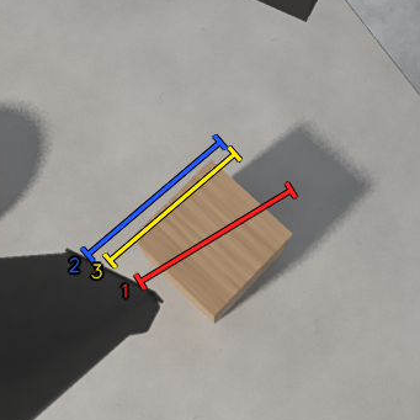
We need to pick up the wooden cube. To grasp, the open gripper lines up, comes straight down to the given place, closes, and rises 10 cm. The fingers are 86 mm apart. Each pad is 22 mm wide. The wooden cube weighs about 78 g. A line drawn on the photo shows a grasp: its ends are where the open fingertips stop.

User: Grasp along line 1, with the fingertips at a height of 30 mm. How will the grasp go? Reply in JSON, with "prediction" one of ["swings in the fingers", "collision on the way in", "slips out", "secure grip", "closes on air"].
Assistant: {"prediction": "secure grip"}
